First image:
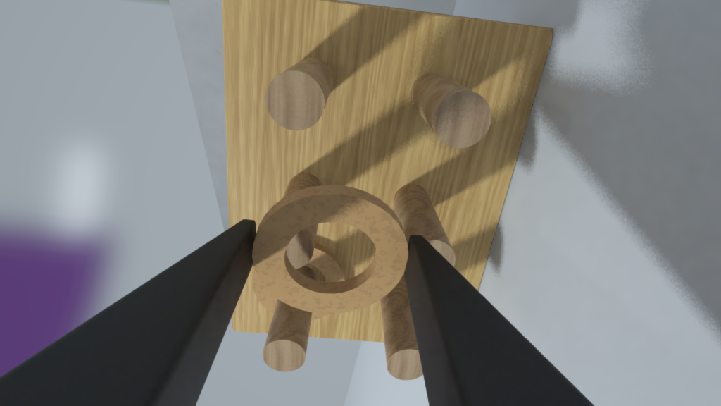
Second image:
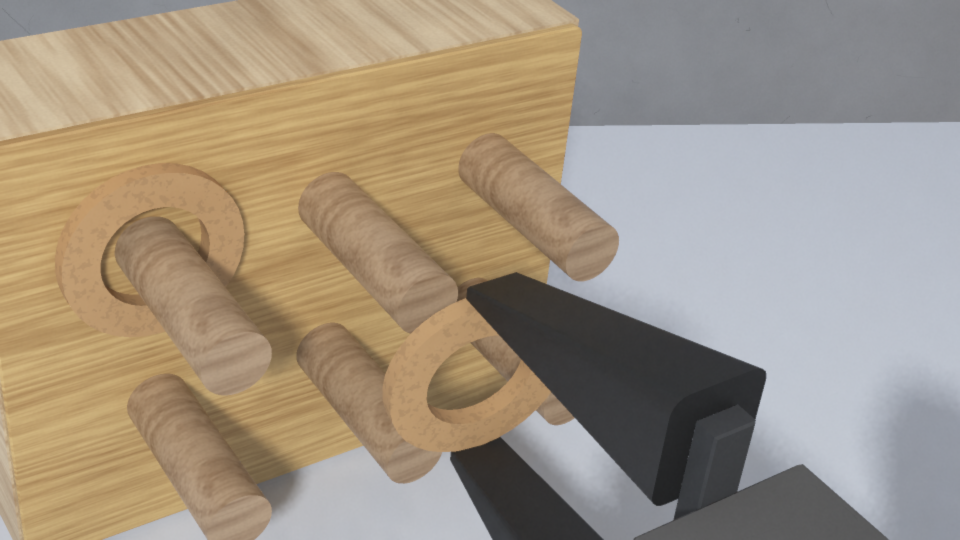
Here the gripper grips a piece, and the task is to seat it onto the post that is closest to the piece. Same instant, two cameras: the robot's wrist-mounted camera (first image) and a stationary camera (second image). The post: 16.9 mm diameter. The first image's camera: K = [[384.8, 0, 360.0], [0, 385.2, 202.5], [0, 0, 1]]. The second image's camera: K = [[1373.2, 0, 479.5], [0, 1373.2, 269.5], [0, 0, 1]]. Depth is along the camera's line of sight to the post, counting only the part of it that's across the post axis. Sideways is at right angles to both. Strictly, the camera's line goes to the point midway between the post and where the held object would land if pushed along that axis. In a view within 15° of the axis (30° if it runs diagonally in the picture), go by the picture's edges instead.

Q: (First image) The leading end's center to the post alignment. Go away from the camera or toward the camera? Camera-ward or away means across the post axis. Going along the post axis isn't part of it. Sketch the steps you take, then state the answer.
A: The first image: leading end at (331, 249), post at (288, 248)
The second image: leading end at (471, 366), post at (427, 304)
Let g be the gap along the axis, d the offset away from the first image's camera, and s the offset to the right in the first image
s ≈ 13.6 mm
In the first image it looks -3.2 mm out along the axis: 0.54 g + 0.84 d - 0.08 s = -3.2
In the second image it looks 18.0 mm out along the axis: 0.75 g - 0.46 d + 0.48 s = 18.0
Solving: g = 9.9 mm, d = -8.9 mm
Answer: away

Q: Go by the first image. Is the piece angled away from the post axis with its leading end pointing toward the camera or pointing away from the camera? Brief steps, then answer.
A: If it were straight, the piece would be seen about 31° from end-on
It's seen about 39° from end-on
Its back end leans 39 - 31 = 8° away from the camera, so its leading end points toward the camera
Answer: toward

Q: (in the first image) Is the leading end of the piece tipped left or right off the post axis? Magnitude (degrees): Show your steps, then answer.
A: Leading end at (331, 249)
10 mm back along its center line: (331, 271)
If it were straight, that would be at (329, 267)
The difference has a component of 2.6 px right
At about 3.47 px/mm, that's 2.6 / 3.47 = 0.7 mm
Its back end leans asin(0.7 / 10) = 4° that way, so its leading end points left
Answer: left, 4°

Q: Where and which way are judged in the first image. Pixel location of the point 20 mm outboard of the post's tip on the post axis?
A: (278, 284)

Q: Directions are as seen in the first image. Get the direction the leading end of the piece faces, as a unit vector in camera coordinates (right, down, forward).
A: [-0.06, -0.54, 0.84]

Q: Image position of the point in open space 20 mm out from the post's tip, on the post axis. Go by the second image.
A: (473, 351)

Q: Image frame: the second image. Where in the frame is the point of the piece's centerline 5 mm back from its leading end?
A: (479, 380)

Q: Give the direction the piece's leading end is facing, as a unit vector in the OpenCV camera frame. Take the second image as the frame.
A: [-0.42, -0.60, 0.68]

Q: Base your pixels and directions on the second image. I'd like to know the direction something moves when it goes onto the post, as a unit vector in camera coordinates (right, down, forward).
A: [-0.54, -0.52, 0.66]

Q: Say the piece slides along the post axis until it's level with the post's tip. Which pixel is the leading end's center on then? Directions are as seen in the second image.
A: (449, 343)

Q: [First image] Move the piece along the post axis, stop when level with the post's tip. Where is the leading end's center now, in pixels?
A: (332, 233)
